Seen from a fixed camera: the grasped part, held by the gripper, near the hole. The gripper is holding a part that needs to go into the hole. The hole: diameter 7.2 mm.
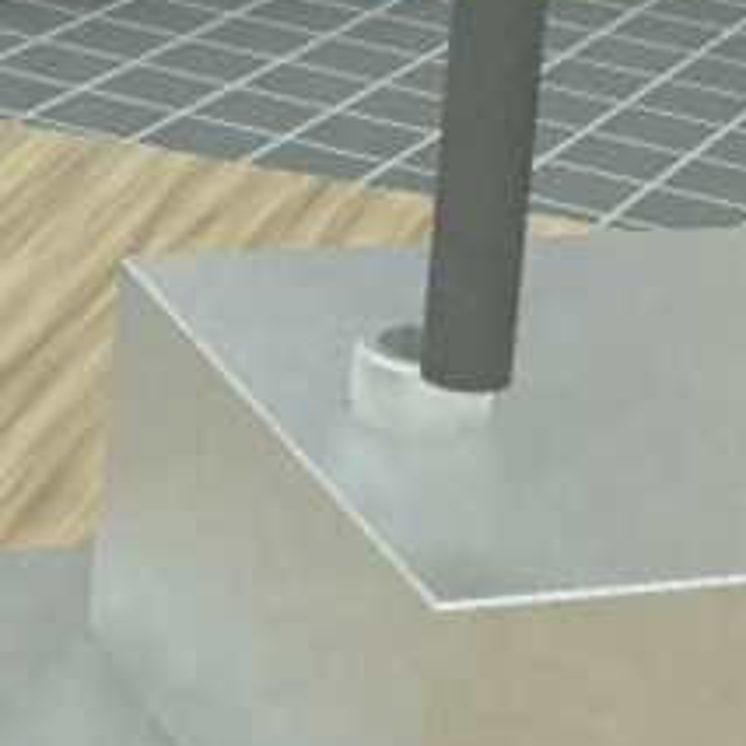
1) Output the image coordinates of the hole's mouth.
[426, 344]
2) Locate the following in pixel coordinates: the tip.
[465, 377]
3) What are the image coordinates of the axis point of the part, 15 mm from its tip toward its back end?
[484, 172]
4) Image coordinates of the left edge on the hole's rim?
[378, 338]
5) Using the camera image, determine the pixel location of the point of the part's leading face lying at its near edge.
[464, 393]
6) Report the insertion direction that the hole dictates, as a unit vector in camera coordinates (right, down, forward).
[-0.10, 0.96, 0.26]
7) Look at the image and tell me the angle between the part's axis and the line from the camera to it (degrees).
71
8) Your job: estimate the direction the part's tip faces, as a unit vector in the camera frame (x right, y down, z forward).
[-0.08, 0.97, 0.22]
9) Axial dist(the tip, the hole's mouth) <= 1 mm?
no
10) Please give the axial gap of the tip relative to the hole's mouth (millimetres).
3
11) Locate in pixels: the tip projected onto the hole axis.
[430, 305]
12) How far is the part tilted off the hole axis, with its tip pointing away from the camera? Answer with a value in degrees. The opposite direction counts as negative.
-2
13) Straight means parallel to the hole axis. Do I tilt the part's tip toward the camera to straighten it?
No.
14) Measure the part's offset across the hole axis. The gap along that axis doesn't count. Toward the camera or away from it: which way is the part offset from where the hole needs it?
Toward
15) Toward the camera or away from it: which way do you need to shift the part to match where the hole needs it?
Away
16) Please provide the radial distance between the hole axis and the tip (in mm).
14
